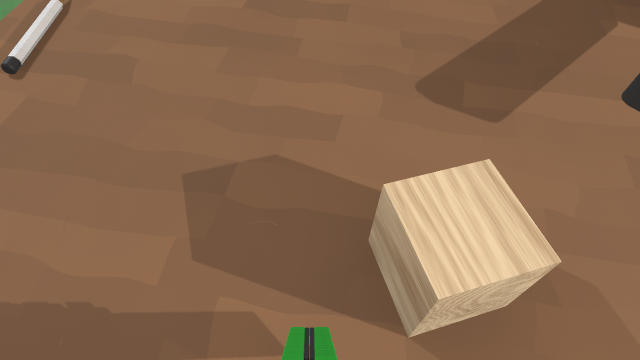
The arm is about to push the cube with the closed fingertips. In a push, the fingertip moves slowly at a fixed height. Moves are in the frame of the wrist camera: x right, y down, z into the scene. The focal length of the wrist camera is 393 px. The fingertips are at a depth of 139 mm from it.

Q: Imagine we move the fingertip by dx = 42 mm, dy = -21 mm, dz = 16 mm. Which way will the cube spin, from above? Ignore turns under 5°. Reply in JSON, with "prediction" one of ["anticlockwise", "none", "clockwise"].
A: {"prediction": "none"}

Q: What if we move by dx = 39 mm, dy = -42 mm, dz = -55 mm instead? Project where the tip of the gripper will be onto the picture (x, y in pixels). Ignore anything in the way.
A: (484, 257)
